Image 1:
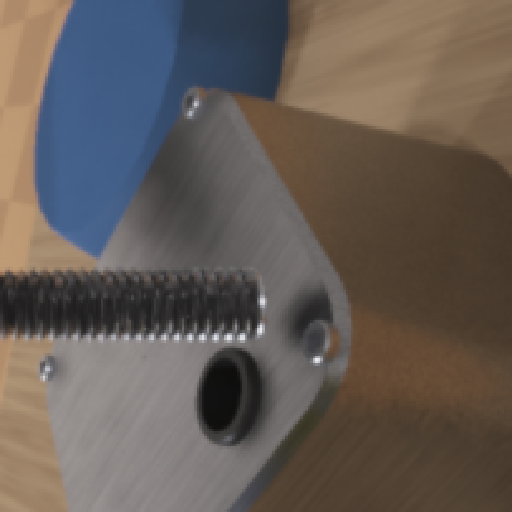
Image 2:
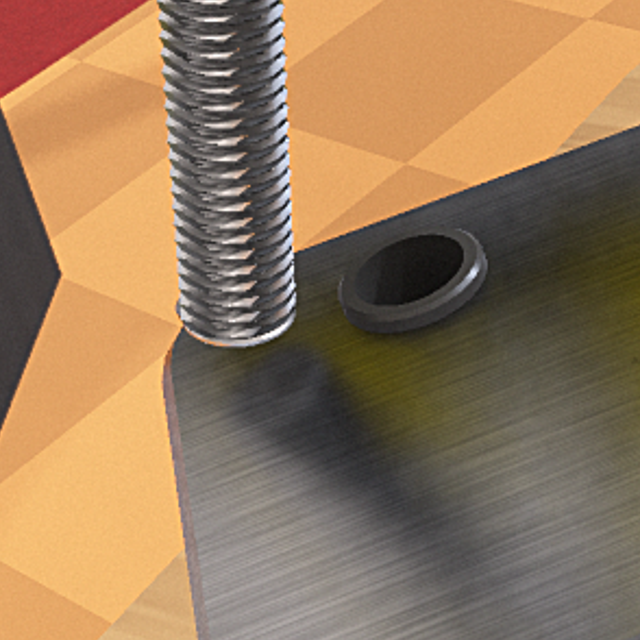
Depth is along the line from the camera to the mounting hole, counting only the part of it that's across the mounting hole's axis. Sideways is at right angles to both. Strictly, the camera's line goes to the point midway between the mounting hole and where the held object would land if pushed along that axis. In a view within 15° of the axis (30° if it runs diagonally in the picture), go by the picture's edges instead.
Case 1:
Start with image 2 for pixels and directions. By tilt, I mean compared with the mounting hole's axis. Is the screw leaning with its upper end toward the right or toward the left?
Its upper end is leaning toward the right.
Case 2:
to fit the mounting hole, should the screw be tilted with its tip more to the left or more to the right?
right
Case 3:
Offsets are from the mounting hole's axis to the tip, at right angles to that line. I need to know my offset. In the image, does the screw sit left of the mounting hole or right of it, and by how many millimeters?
Left of it, 15 mm
